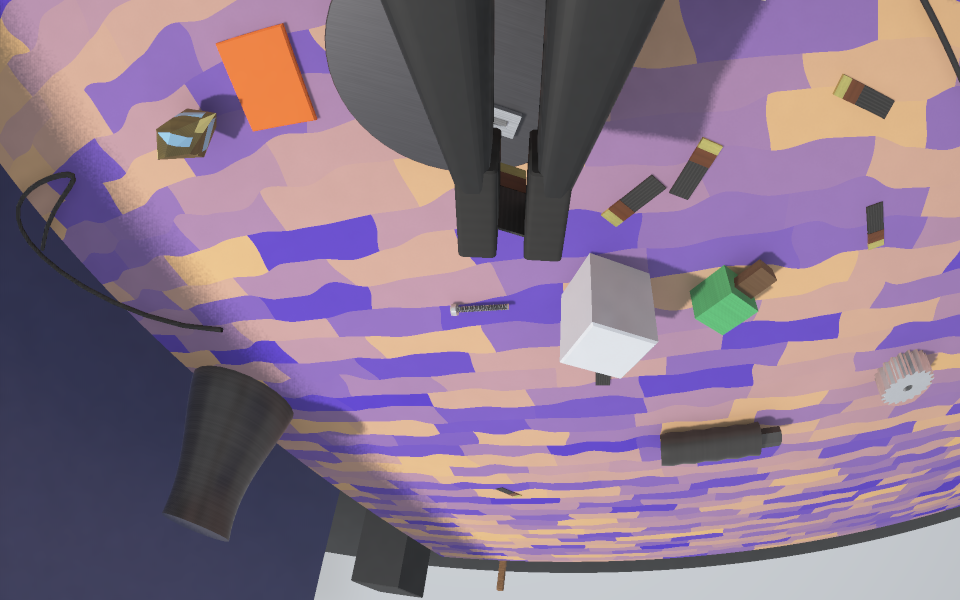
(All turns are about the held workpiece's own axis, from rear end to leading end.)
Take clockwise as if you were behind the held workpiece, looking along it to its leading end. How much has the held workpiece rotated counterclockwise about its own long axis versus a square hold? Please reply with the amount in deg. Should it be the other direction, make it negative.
-19
